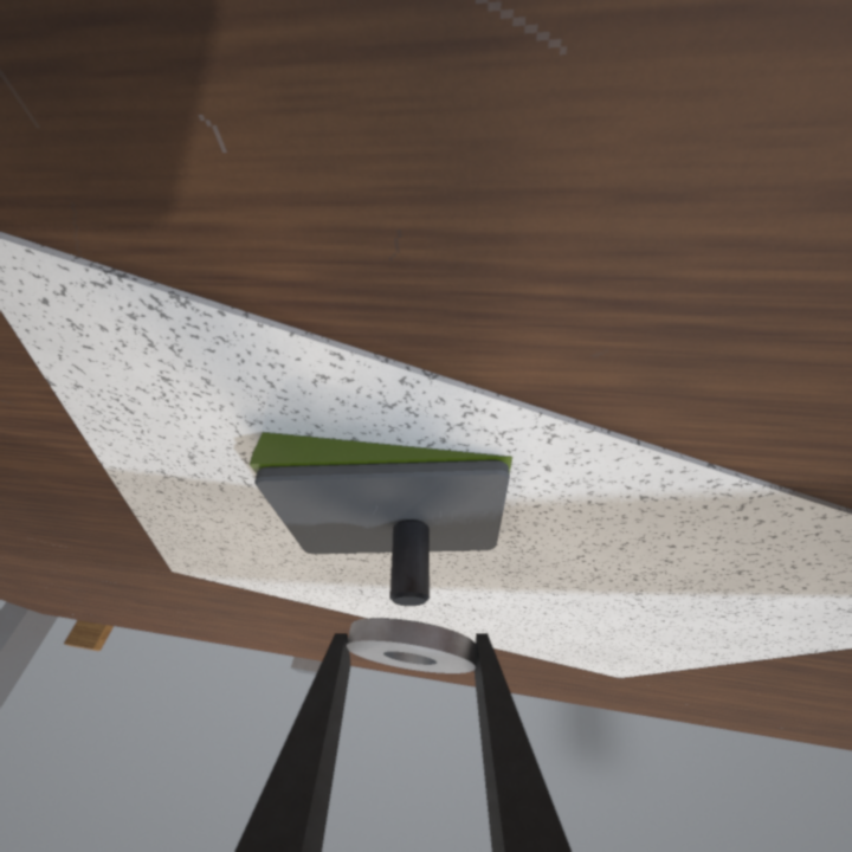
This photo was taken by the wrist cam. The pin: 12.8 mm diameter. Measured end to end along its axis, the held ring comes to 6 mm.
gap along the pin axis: 10.0 mm
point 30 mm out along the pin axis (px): (407, 717)
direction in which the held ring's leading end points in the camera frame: [0.14, -0.78, 0.61]

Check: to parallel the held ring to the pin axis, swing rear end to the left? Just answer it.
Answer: no

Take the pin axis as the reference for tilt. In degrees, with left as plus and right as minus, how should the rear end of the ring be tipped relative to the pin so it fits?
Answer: -8°
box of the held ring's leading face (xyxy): [351, 617, 476, 652]
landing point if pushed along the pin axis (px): (413, 601)
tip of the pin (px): (409, 601)
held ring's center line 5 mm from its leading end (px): (410, 654)
